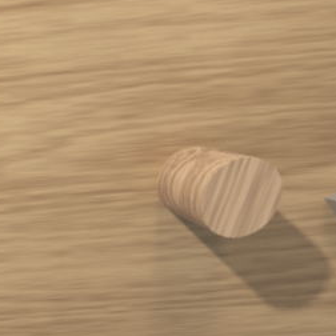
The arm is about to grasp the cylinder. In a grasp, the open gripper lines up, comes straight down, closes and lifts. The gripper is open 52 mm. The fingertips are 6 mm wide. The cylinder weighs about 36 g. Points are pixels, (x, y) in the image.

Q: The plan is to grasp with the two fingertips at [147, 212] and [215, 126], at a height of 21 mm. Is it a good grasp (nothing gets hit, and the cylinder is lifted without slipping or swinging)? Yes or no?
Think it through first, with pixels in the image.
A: Way in: clear.
The fingers overlap it by 34 mm from their tips.
They meet a corner or a slope.
That's too steep for friction to hold.
Answer: No
